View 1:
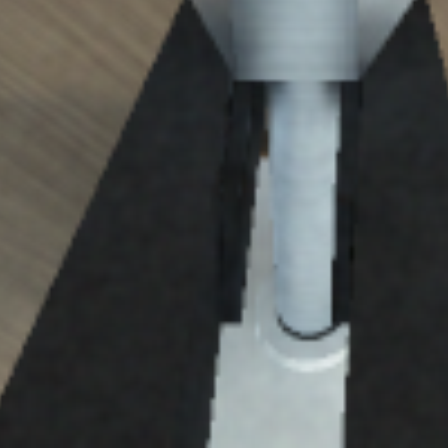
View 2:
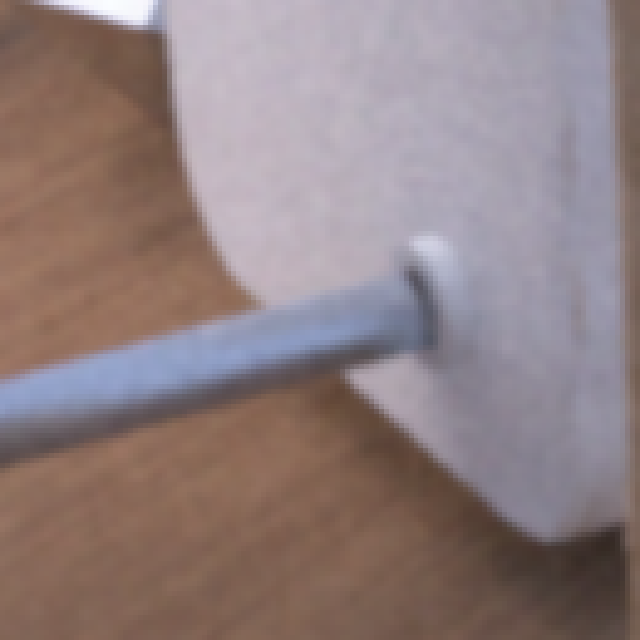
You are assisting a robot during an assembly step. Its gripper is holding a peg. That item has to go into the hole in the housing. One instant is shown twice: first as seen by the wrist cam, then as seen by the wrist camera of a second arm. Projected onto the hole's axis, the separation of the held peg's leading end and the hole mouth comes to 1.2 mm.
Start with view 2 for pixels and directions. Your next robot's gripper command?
It's lined up and straight, so slide it straight in.
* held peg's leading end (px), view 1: (310, 299)
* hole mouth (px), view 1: (310, 305)
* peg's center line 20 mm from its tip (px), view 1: (308, 190)
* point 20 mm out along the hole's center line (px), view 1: (308, 197)
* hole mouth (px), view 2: (420, 308)
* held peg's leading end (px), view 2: (404, 312)
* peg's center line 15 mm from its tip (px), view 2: (199, 370)
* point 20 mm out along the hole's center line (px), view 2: (145, 385)
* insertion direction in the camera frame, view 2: [0.90, -0.23, 0.37]
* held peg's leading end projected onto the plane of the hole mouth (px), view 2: (420, 308)
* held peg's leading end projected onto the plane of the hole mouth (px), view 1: (311, 305)
